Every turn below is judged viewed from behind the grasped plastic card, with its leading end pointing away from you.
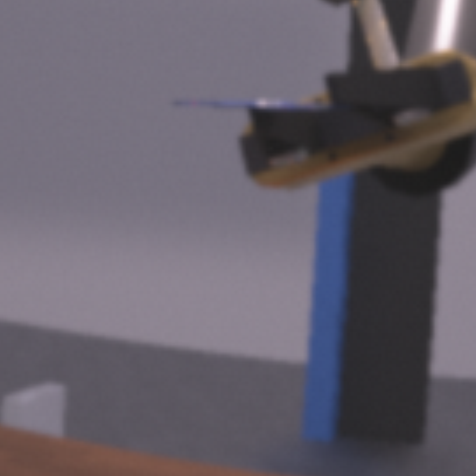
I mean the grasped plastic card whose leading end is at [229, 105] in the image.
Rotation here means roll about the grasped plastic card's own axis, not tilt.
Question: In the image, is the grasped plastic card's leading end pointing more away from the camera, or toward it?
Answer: toward

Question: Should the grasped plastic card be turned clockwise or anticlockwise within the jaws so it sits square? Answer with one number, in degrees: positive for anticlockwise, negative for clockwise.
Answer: -20.3
